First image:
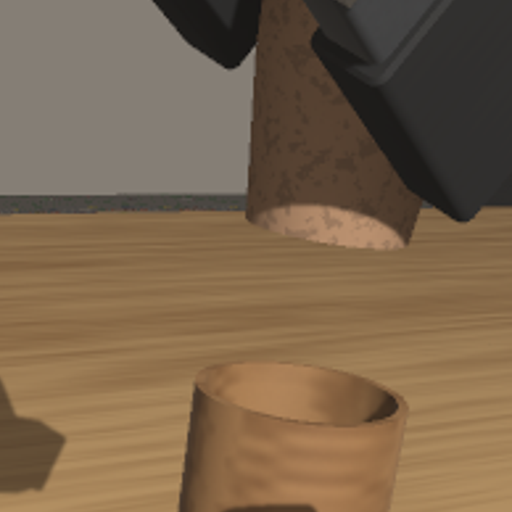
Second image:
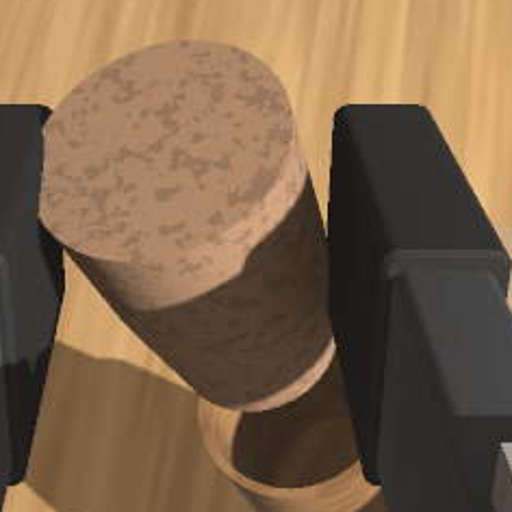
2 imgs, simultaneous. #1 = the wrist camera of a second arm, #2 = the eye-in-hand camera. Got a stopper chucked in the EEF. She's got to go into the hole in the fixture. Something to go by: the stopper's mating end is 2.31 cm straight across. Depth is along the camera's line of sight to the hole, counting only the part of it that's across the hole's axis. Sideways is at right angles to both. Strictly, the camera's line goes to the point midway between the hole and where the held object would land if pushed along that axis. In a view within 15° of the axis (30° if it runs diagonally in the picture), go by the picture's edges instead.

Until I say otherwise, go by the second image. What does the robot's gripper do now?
It's lined up and straight, so slide it straight in.
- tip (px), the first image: (326, 230)
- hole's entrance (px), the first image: (301, 391)
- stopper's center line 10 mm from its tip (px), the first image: (343, 142)
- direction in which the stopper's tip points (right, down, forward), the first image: [-0.14, 0.93, 0.35]
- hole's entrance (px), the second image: (294, 399)
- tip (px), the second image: (256, 334)
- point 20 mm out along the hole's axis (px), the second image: (255, 333)
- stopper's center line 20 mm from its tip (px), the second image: (207, 241)
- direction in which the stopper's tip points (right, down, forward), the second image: [0.29, 0.56, 0.78]
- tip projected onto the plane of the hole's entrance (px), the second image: (294, 399)
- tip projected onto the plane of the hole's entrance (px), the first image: (301, 391)
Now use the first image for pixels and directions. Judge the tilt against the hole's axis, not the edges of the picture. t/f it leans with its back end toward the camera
false
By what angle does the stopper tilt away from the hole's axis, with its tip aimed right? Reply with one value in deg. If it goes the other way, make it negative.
-1.9
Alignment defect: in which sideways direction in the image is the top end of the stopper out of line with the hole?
Right
